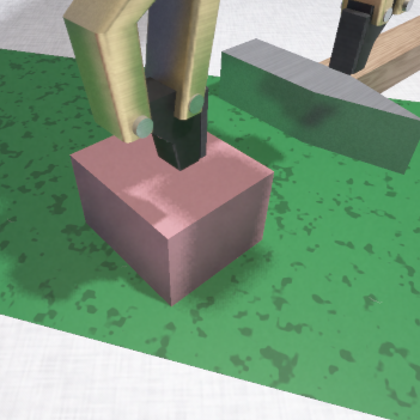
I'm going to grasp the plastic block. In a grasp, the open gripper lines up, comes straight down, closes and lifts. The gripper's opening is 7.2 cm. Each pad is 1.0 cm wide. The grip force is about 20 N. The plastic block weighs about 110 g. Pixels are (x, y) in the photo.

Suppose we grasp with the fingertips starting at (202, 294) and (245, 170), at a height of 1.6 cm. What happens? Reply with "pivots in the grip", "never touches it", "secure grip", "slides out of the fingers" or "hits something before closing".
slides out of the fingers
